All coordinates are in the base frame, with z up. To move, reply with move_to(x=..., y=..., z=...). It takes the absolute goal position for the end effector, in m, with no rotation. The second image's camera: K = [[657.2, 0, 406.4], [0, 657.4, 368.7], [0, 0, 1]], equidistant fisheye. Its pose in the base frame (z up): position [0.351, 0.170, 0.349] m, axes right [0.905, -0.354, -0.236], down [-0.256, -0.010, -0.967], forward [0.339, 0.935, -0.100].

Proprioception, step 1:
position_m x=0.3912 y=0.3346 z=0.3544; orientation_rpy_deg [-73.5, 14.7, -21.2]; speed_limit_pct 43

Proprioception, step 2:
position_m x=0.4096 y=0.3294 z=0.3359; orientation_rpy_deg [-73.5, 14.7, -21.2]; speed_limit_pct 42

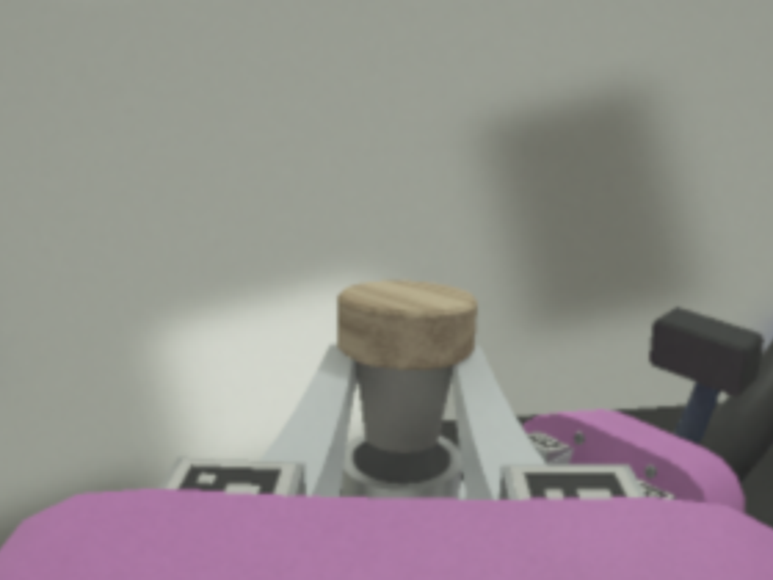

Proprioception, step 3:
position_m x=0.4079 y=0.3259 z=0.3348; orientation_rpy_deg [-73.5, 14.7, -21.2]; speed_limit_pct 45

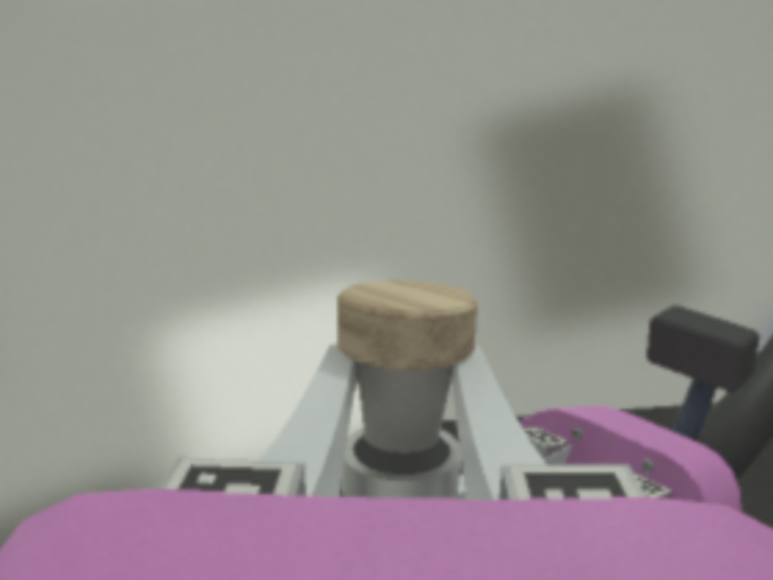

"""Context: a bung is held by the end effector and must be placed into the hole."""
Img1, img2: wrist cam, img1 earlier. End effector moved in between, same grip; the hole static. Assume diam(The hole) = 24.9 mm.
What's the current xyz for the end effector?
x=0.4079 y=0.3259 z=0.3348
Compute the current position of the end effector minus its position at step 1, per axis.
x=0.0167 y=-0.0087 z=-0.0196
